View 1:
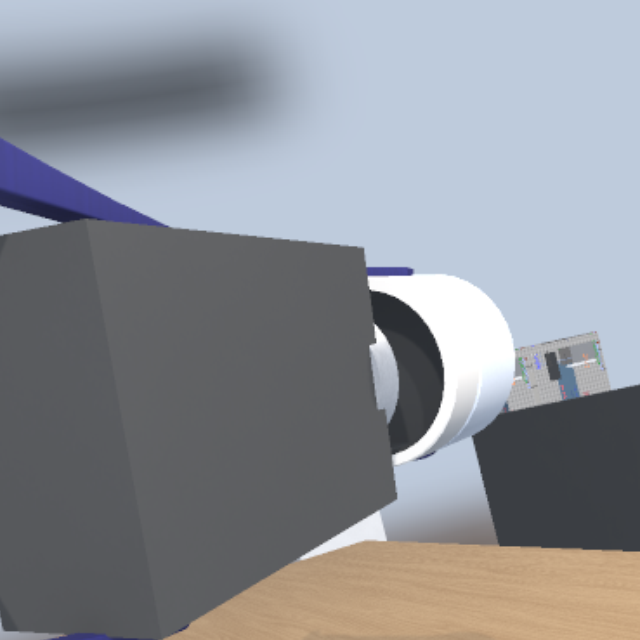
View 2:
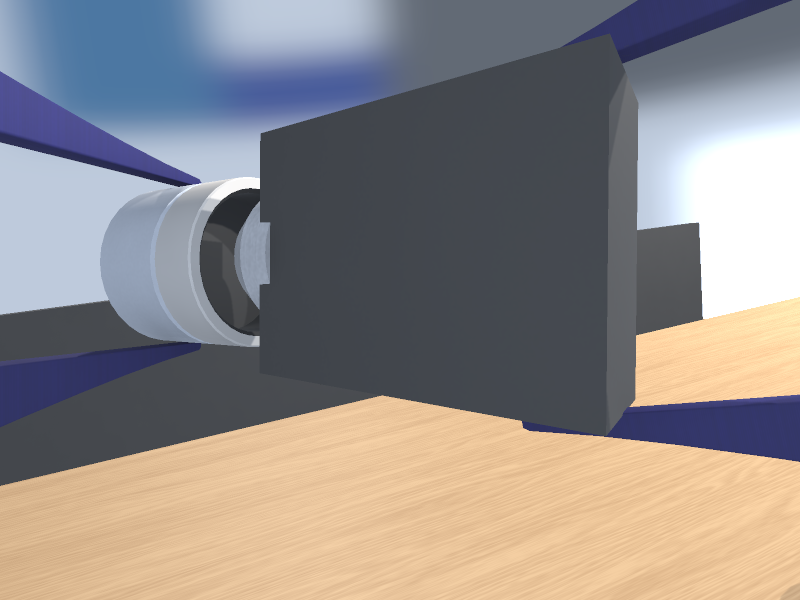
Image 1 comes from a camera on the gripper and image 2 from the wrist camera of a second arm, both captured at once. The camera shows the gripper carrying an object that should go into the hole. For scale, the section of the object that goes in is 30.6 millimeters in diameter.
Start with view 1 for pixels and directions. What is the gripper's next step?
Move the object 1.5 mm toward the camera. Then guide it straight in.

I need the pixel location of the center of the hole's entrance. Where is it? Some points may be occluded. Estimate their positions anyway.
x=369, y=374

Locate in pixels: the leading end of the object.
x=350, y=374

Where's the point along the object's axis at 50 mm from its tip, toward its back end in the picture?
x=187, y=410

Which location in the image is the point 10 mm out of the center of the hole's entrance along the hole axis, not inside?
x=344, y=380

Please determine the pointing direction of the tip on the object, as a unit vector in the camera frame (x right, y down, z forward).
[0.39, -0.19, 0.90]

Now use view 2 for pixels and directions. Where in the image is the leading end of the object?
x=269, y=258

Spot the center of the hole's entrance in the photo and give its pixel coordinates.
x=259, y=262

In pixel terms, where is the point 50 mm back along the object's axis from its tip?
x=461, y=251

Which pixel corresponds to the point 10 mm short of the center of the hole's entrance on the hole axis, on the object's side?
x=290, y=261

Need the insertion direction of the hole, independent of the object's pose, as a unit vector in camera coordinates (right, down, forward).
[-0.85, -0.01, 0.52]

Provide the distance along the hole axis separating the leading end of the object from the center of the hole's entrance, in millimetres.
4.9 mm

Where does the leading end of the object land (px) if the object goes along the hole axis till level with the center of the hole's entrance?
x=255, y=259

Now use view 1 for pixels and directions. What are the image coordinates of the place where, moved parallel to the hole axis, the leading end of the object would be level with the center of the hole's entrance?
x=362, y=372

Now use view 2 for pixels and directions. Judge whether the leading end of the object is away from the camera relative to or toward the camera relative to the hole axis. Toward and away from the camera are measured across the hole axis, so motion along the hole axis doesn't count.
toward

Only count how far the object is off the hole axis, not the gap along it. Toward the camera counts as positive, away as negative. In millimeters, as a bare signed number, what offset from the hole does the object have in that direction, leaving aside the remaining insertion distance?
1.5

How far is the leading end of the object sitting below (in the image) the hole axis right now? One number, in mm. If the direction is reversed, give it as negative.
-0.8

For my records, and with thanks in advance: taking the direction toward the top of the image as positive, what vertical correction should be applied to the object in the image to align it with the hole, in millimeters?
-0.8 mm
